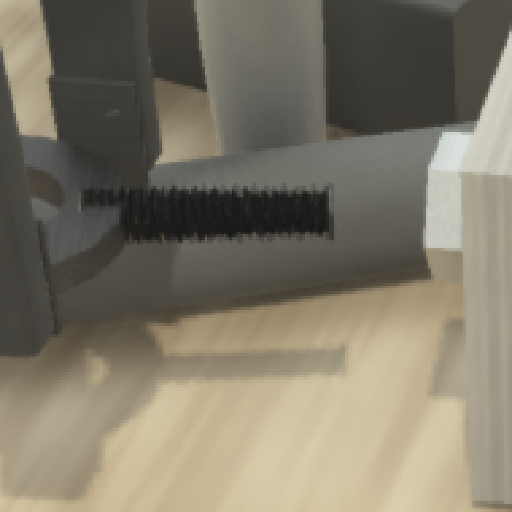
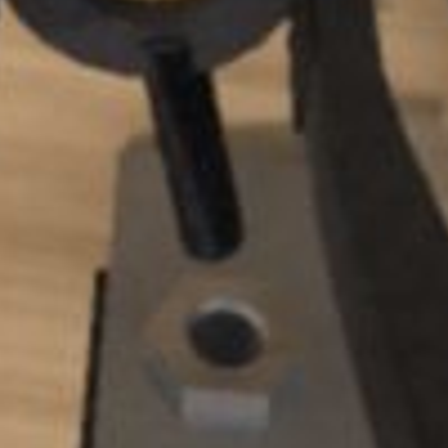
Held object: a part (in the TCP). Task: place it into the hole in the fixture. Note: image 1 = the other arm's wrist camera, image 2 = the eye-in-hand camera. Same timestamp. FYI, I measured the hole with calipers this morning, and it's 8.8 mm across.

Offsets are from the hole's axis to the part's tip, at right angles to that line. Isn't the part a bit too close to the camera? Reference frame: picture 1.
Yes
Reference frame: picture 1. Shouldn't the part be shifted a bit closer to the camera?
No
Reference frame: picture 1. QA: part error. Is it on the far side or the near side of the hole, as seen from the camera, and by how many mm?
Near side, 1.9 mm
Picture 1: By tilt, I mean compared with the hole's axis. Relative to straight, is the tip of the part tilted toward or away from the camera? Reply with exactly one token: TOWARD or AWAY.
AWAY
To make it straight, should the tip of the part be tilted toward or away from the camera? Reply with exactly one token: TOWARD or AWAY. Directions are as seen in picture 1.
TOWARD
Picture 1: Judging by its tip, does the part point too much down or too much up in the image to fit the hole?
up
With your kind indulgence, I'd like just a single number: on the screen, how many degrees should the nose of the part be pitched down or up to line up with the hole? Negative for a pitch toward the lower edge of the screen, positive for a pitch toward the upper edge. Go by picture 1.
-5°
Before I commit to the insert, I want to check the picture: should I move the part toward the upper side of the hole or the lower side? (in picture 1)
Move it toward the upper side in the picture.
